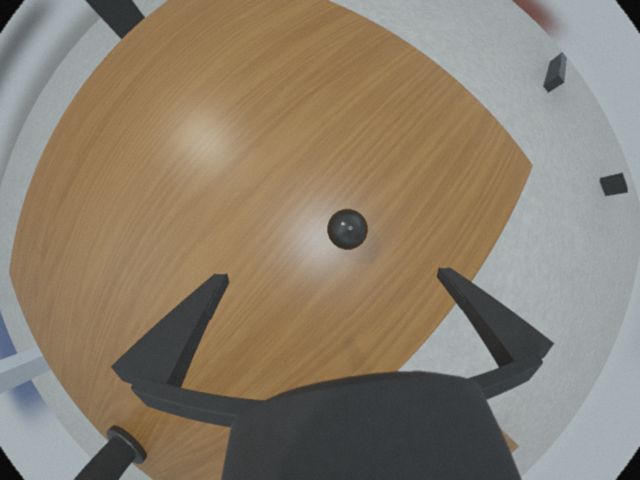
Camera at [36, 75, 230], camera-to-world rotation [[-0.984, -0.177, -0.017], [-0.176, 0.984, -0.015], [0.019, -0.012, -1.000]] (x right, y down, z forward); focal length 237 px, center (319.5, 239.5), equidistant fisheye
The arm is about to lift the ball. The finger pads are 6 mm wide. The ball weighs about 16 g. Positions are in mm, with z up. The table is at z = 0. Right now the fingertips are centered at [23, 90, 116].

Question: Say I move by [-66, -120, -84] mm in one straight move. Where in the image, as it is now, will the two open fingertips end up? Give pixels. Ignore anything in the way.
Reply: [362, 144] and [463, 154]

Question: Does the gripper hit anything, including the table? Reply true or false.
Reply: false

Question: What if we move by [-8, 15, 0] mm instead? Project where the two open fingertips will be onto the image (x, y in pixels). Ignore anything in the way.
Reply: [239, 308] and [443, 300]

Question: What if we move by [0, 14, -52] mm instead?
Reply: [251, 286] and [400, 282]
